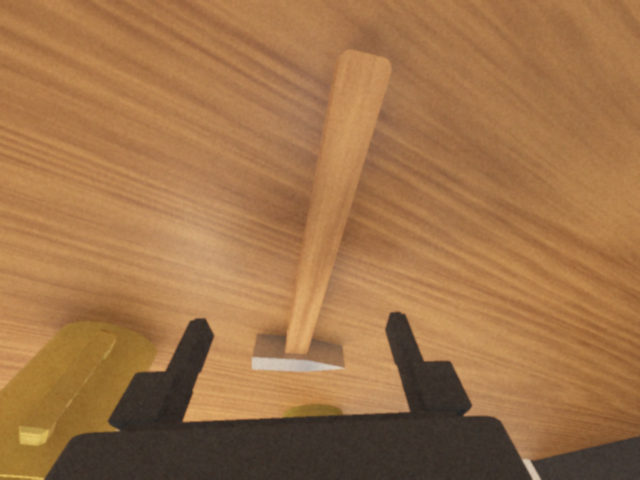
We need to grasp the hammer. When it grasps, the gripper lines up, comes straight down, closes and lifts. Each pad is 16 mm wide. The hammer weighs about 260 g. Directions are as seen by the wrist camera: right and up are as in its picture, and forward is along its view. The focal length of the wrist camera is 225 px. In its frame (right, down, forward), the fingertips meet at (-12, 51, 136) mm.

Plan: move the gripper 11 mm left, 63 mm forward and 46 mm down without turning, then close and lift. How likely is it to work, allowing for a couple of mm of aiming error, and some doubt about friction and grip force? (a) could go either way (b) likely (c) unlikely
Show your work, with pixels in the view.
Open fingertips: (232, 351) and (353, 347)
Their height above the table: 12 mm
Way in: clear.
The fingers overlap it by 9 mm from their tips.
Width at the pads: 52 mm
Once gripped, the pads press on it about 15° from head-on.
Weight: about 260 g
Center of mass: (294, 343), 12 mm horizontally from the middle of where it's gripped
The pads can hold that.
Answer: b

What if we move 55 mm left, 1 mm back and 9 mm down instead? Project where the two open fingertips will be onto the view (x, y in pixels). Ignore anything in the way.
(116, 343) and (296, 337)

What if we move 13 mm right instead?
(231, 326) and (407, 321)

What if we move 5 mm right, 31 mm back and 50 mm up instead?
(187, 243) and (416, 238)
